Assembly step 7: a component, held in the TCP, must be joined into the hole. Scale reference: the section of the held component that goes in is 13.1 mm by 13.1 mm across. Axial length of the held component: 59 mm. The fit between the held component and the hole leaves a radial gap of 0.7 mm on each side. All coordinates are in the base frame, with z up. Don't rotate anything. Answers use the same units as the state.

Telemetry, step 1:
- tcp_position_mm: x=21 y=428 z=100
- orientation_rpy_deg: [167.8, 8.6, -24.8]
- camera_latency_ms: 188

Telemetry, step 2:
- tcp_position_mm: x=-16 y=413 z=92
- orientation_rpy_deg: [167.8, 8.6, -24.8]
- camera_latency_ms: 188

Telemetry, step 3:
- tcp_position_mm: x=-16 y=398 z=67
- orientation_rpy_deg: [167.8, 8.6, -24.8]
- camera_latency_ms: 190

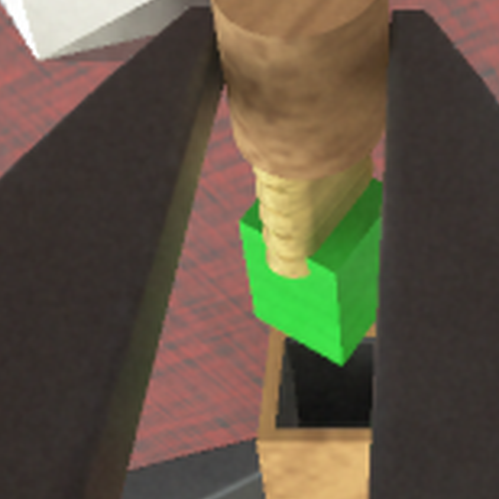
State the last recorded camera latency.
190 ms

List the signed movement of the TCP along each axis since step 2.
x=0 y=-15 z=-25
